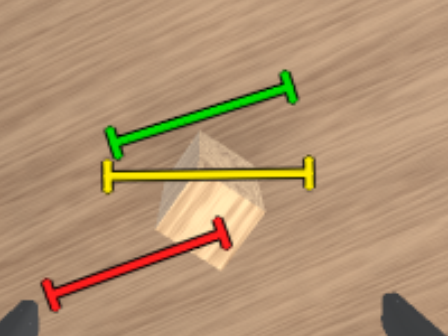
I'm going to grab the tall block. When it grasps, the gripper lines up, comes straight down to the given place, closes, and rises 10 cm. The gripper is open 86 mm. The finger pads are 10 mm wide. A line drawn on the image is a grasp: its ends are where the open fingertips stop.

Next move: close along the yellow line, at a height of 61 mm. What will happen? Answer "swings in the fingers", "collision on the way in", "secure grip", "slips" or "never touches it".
slips
